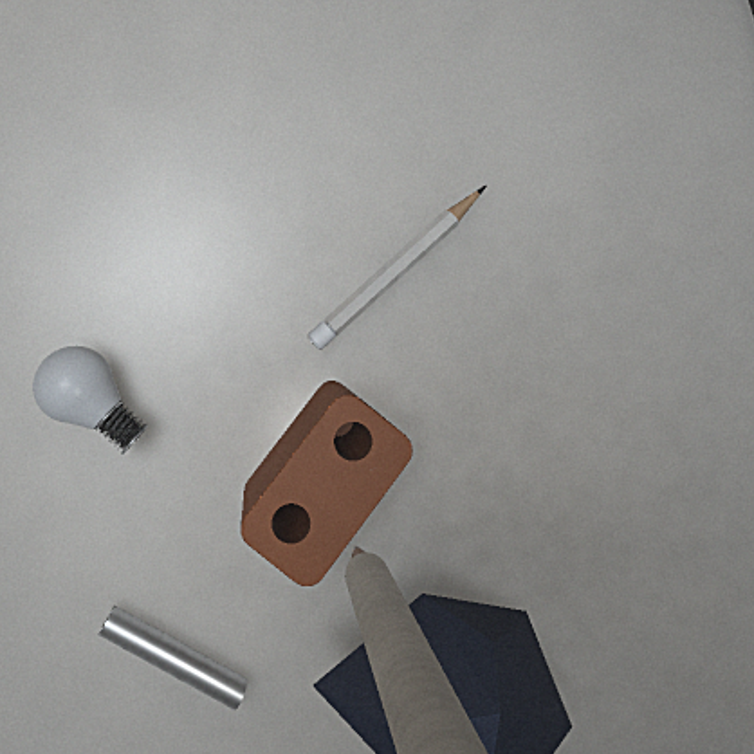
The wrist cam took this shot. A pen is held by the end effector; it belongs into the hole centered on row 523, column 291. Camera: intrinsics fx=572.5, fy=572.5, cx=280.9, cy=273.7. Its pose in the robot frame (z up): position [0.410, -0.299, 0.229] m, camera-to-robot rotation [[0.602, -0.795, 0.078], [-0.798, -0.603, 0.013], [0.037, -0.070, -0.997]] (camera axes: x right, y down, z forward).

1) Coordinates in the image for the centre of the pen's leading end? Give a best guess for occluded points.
[355, 548]
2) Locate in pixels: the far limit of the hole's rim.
[296, 543]
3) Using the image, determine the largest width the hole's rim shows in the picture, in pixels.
40
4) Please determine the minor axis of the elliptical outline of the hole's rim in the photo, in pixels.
39
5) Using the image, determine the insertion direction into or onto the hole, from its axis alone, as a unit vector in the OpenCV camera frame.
[-0.04, 0.07, 1.00]
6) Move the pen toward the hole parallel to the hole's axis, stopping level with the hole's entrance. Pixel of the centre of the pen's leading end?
[333, 494]
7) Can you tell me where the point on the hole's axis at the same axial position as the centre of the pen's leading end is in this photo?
[300, 586]
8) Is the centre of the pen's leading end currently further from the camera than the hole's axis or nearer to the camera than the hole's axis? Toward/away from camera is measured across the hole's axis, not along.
Nearer
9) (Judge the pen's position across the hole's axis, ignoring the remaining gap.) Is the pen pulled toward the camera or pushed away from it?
pulled
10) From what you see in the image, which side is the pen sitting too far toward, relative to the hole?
The right
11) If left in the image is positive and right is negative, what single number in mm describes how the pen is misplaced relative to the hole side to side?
-15.6 mm
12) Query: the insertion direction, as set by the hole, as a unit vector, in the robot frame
[0.00, 0.00, -1.00]
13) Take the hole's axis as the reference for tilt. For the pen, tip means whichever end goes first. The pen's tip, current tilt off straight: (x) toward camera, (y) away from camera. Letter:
y
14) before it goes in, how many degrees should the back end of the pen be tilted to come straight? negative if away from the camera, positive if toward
-6°
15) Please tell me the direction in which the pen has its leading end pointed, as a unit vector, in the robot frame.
[-0.06, -0.09, -0.99]
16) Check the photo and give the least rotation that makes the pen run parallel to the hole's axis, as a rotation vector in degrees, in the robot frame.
[5, -3, 0]
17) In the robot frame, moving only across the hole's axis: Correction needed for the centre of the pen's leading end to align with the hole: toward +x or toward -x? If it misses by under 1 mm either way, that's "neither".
-x
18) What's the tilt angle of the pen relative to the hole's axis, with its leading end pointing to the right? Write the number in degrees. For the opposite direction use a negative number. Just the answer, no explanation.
1
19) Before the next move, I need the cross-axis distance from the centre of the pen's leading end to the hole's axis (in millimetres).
16.5
